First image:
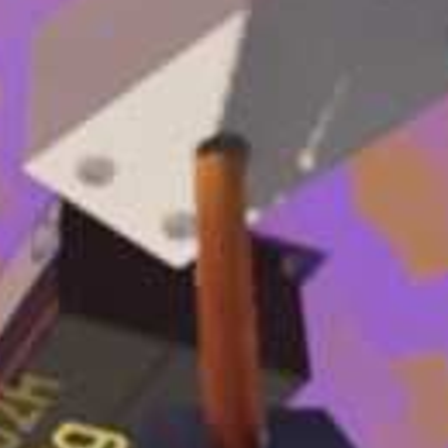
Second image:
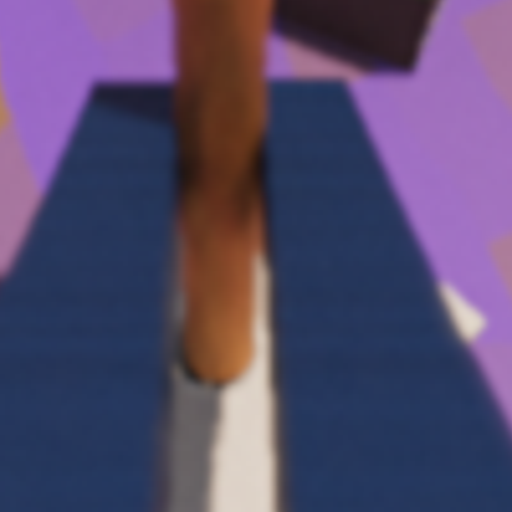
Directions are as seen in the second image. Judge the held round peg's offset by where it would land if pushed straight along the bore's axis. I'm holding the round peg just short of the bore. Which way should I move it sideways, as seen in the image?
Left.

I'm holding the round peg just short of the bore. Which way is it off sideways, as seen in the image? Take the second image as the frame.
Right.

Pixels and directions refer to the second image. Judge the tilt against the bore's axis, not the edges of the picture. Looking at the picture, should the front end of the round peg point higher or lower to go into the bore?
higher

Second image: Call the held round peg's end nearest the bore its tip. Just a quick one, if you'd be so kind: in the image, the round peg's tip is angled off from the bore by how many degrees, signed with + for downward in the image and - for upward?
+8°

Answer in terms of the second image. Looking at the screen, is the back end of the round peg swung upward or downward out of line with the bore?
upward
